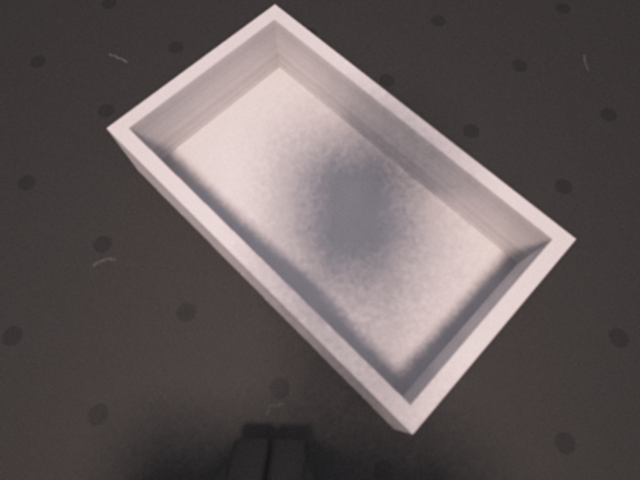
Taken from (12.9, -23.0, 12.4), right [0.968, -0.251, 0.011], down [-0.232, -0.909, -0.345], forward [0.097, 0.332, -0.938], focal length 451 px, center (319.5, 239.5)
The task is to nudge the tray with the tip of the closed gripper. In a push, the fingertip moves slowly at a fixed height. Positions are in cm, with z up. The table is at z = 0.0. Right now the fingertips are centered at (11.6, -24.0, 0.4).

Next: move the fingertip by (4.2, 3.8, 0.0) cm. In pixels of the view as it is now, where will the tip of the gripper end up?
(390, 270)

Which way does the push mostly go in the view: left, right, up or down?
up

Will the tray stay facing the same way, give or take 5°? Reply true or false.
false

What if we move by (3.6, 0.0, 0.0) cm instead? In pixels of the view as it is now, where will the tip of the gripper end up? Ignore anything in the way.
(413, 420)
